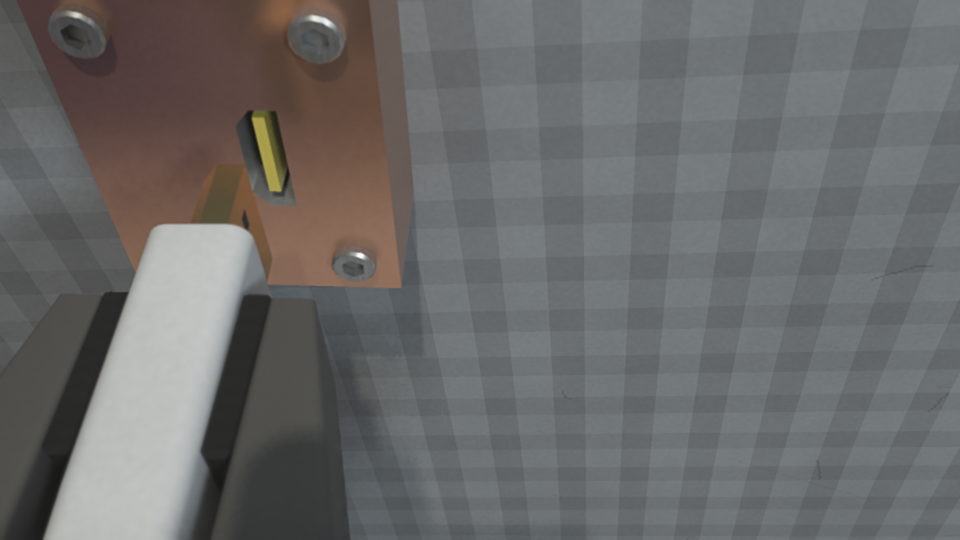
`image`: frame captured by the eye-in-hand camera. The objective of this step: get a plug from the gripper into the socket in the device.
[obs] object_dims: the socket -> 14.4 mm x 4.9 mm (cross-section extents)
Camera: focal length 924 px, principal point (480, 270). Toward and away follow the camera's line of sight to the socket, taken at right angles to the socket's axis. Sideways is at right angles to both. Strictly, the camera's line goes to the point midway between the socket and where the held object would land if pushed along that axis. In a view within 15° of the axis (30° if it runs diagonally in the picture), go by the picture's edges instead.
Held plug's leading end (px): (238, 212)
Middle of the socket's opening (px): (265, 160)
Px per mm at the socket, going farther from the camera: 6.3
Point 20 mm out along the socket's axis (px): (225, 295)
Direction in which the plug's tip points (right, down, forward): [0.03, -0.76, 0.65]
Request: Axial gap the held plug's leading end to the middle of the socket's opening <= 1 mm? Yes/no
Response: No
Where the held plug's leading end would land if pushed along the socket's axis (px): (260, 139)
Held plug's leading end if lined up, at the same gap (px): (244, 232)
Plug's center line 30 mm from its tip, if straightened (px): (158, 471)
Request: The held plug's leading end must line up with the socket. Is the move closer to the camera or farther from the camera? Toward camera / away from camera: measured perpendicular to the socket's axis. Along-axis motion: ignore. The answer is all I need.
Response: Farther
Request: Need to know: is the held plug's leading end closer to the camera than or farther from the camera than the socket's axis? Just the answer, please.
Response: Closer
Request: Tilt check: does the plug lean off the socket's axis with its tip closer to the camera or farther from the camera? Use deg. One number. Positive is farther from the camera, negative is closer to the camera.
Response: -0.5
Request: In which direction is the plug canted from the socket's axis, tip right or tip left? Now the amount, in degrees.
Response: Left, 1.2 degrees
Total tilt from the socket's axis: 1.3 degrees
